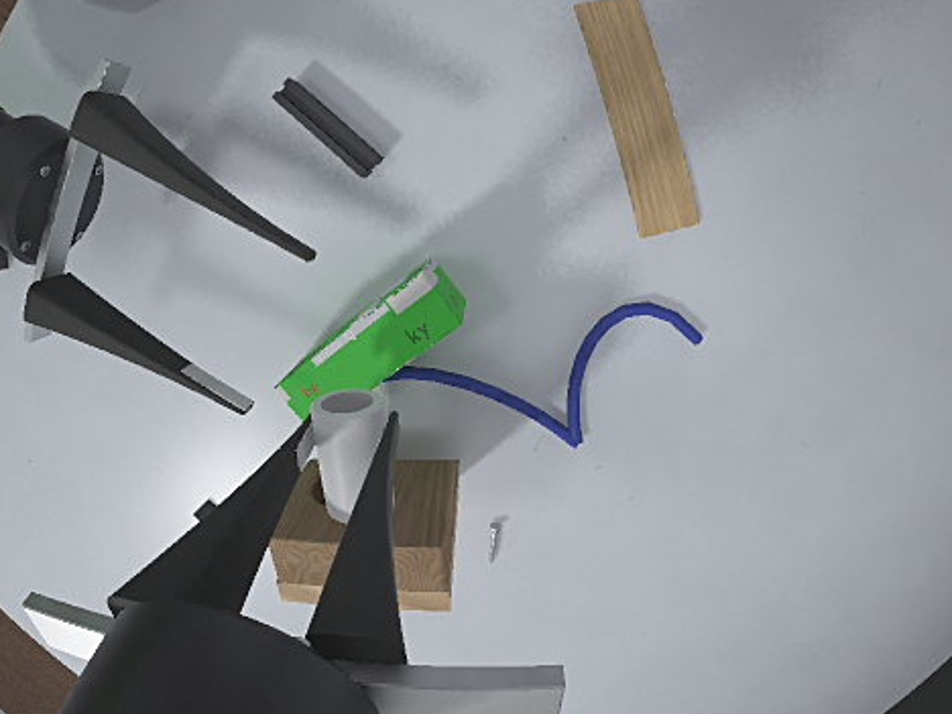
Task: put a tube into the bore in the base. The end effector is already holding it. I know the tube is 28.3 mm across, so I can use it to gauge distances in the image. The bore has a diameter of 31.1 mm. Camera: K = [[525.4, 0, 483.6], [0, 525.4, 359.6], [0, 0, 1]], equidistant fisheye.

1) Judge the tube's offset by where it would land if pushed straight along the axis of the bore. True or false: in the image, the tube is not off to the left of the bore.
True
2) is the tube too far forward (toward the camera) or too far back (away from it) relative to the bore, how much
too far forward, 20 mm
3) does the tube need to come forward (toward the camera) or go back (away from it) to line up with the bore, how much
back, 20 mm
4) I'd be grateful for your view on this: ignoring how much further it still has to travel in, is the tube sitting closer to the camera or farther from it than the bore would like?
closer
